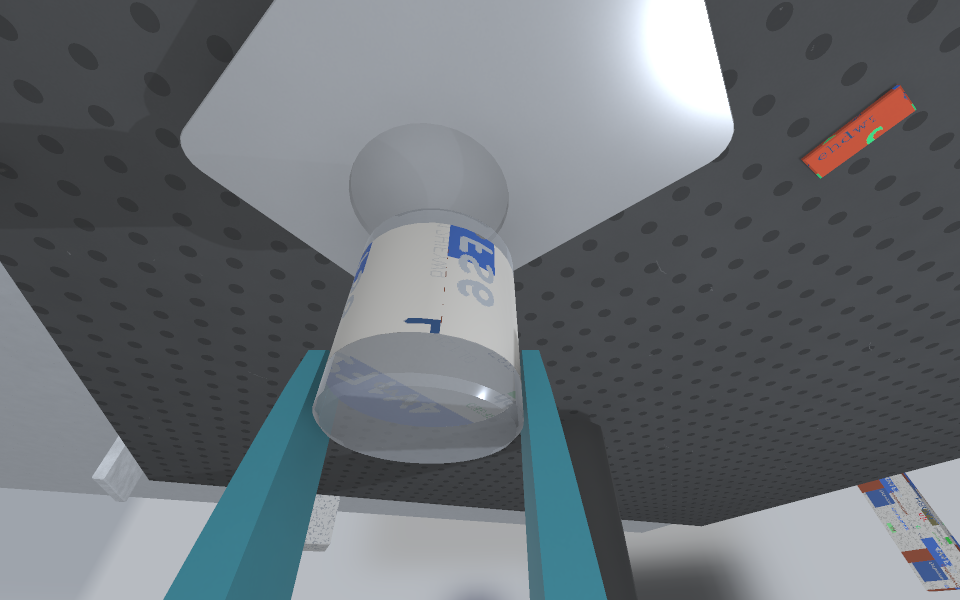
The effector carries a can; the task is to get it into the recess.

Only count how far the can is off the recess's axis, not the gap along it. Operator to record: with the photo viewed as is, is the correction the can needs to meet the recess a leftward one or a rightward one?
Leftward

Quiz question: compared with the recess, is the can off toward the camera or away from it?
Away from it

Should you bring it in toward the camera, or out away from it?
In toward the camera

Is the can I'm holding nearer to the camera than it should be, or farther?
It's farther than it should be.
